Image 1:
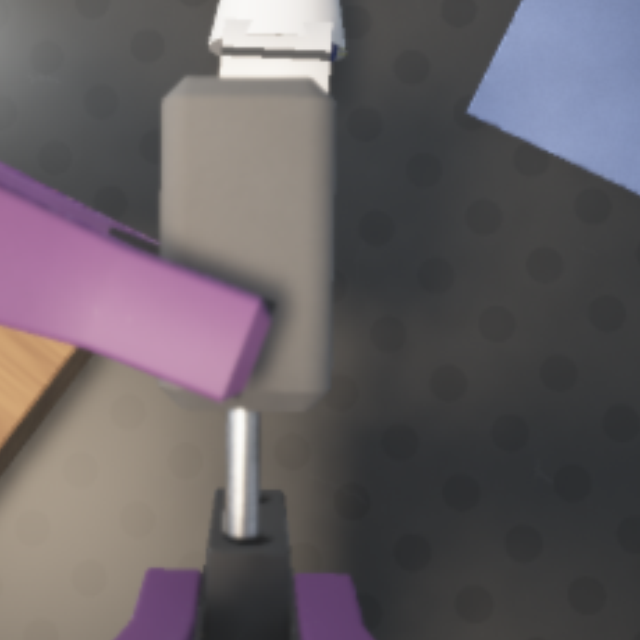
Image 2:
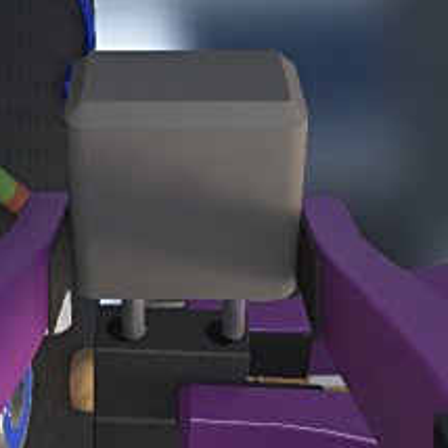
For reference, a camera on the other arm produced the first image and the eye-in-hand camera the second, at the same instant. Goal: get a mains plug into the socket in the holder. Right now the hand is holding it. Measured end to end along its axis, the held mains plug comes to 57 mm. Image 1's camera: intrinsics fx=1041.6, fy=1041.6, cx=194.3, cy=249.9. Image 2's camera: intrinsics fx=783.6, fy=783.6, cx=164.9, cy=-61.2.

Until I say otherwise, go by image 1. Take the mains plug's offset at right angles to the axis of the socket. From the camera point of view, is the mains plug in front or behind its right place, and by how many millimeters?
In front, 2 mm
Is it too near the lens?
Yes
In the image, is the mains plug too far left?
Yes
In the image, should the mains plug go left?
No
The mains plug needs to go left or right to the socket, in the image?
Right
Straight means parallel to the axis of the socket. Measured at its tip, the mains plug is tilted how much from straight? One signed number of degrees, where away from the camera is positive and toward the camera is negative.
-2°
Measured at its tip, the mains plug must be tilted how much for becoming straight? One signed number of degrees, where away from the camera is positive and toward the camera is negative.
+2°
